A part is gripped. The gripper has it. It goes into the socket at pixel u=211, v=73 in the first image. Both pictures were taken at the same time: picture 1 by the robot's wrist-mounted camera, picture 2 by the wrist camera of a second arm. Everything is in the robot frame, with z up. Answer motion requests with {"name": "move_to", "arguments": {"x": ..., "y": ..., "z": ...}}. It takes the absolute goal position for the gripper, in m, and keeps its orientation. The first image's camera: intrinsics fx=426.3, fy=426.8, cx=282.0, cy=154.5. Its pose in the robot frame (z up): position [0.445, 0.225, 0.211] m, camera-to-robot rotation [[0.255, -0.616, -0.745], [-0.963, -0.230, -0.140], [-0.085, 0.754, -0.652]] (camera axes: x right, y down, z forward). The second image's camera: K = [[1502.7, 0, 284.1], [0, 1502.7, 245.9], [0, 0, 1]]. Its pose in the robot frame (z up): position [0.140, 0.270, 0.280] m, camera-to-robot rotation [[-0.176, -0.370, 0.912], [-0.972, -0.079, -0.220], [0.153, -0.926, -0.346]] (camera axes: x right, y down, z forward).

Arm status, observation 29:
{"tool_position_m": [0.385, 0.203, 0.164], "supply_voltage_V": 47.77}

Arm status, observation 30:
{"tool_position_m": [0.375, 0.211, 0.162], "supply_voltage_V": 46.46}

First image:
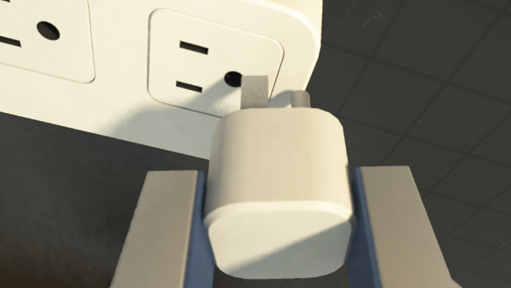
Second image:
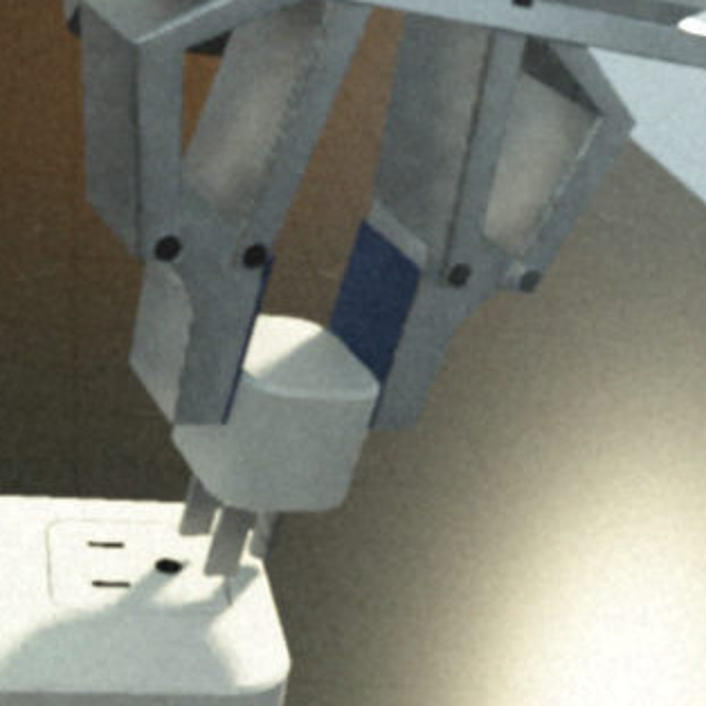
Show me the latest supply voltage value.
46.46 V

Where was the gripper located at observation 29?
[0.385, 0.203, 0.164]

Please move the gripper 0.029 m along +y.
{"name": "move_to", "arguments": {"x": 0.375, "y": 0.240, "z": 0.162}}

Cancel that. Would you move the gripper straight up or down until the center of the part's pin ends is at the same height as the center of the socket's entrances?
{"name": "move_to", "arguments": {"x": 0.375, "y": 0.211, "z": 0.159}}
